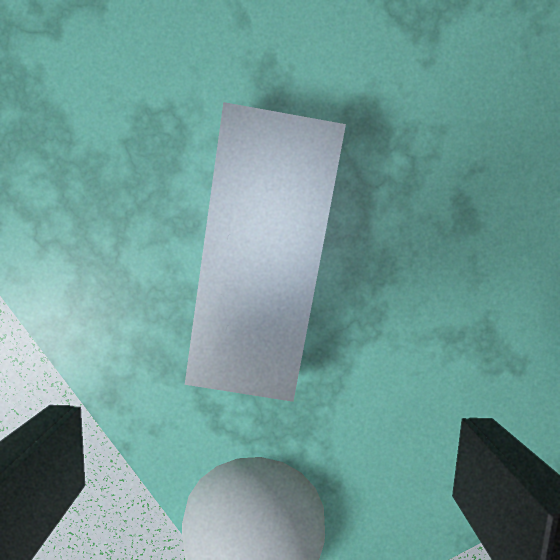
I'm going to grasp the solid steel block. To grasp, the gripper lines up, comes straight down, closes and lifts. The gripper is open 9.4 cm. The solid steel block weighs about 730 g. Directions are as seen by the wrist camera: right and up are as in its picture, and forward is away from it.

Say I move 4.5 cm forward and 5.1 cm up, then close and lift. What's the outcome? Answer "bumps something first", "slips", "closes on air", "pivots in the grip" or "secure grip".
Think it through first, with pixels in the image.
Open fingertips: (148, 256) and (400, 264)
Their height above the table: 1.6 cm
Way in: clear.
The fingers overlap it by 0.6 cm from their tips.
Width at the pads: 4.3 cm
Once gripped, the pads press on it about 5° from head-on.
Weight: about 730 g
Center of mass: (262, 258), 0.0 cm horizontally from the middle of where it's gripped
The pads can hold that.
Answer: secure grip

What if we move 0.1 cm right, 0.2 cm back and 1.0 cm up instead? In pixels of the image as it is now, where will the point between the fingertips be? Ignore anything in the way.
(273, 415)
